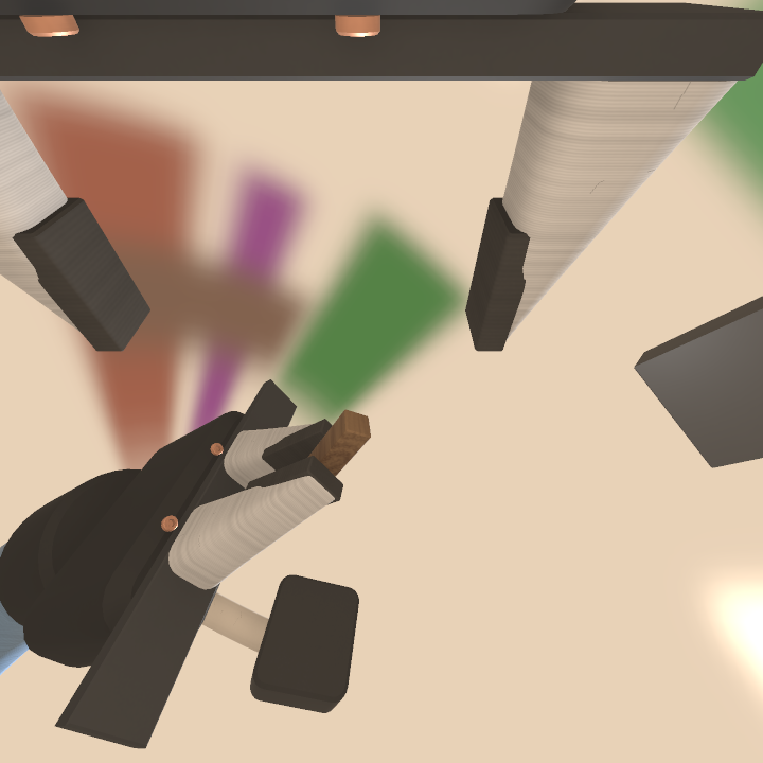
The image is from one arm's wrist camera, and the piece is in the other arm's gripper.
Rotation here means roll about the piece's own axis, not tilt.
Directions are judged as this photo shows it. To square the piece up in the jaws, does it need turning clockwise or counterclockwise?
clockwise
